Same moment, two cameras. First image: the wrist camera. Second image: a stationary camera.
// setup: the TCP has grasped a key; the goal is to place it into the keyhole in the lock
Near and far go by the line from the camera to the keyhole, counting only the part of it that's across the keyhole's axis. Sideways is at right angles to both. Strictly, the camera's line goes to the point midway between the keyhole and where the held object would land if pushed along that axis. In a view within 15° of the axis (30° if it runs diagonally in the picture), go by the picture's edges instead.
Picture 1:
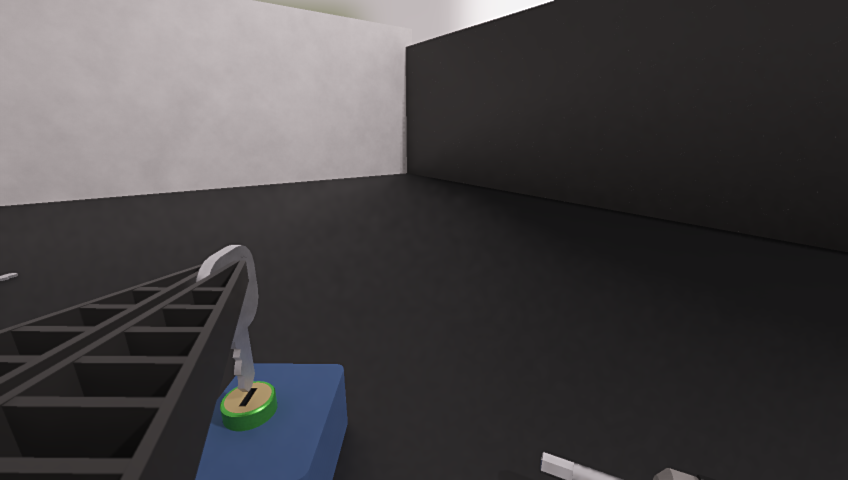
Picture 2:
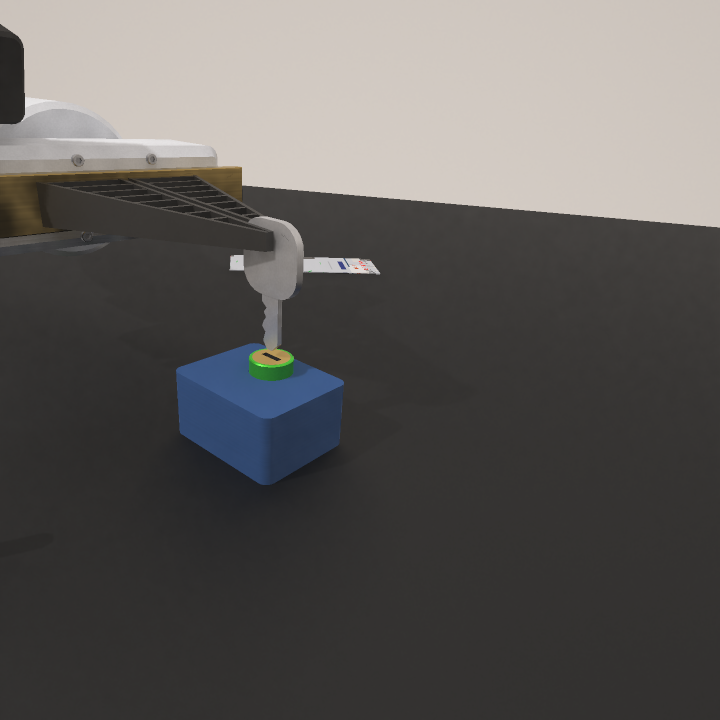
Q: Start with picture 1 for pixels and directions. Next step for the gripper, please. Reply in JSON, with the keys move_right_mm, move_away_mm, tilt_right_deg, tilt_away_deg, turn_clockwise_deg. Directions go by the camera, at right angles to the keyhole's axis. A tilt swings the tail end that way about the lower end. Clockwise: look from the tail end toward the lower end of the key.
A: {"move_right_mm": -0.1, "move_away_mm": 0.1, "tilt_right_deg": 0, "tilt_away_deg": 0, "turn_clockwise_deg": 0}
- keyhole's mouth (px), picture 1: [248, 397]
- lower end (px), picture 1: [247, 389]
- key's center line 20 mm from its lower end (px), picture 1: [238, 336]
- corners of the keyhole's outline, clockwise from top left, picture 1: [250, 388], [257, 388], [245, 406], [238, 406]
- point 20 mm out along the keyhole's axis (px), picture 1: [239, 345]
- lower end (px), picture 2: [271, 349]
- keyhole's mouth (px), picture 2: [271, 356]
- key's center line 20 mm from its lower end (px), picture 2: [271, 299]
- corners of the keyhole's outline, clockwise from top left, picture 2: [261, 354], [265, 352], [281, 359], [277, 361]
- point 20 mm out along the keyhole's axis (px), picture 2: [272, 307]
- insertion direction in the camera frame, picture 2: [-0.08, 0.91, 0.41]
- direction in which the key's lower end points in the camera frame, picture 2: [-0.08, 0.91, 0.41]
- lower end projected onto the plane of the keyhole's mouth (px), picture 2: [271, 356]
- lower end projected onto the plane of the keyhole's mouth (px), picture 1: [248, 397]
